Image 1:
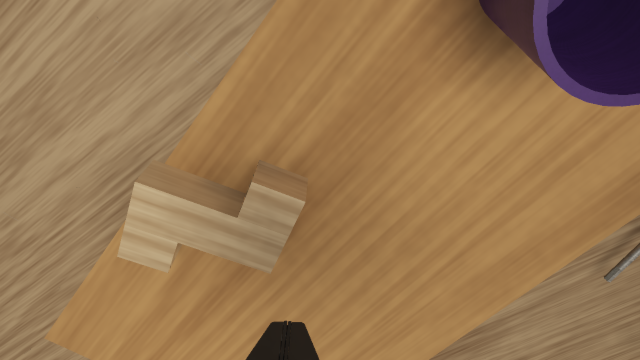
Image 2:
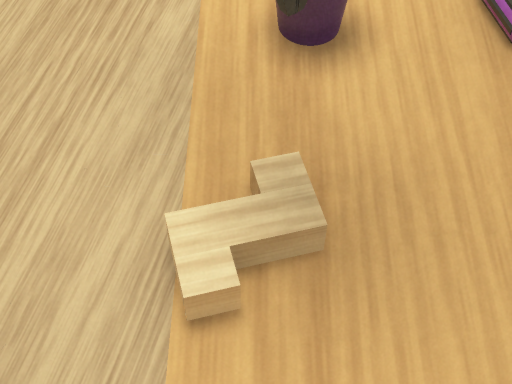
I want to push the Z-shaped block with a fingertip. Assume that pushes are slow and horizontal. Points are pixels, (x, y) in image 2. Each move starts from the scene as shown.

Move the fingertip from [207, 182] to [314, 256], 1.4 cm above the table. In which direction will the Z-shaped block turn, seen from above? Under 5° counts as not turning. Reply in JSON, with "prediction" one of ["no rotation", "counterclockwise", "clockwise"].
{"prediction": "clockwise"}

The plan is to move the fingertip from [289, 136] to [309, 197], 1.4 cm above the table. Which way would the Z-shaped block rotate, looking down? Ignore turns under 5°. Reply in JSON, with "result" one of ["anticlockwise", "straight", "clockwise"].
{"result": "clockwise"}

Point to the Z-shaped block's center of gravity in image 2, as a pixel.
[245, 232]

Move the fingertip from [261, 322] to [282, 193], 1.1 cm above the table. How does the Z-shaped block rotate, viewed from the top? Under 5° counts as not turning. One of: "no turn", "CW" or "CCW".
CCW

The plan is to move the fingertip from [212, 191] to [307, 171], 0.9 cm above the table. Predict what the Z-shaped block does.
It slides, and turns clockwise by about 30° (seen from above).

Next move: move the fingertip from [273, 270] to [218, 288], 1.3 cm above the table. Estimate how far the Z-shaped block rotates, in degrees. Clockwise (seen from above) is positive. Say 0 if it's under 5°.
17

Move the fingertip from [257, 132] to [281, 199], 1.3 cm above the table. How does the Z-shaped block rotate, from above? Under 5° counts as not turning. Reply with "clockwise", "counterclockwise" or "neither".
clockwise

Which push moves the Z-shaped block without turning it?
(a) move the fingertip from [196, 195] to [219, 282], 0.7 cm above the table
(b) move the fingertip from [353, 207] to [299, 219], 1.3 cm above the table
(b)

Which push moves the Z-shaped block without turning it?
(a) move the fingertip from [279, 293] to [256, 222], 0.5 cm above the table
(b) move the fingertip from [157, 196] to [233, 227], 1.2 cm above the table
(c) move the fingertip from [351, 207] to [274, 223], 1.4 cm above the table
(c)

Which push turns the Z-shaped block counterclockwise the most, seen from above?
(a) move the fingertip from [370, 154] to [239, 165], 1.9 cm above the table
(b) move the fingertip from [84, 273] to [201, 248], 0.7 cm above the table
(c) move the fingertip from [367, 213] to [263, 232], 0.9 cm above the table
(a)

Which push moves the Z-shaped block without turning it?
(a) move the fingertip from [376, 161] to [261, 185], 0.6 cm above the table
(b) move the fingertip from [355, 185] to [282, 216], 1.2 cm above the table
(b)
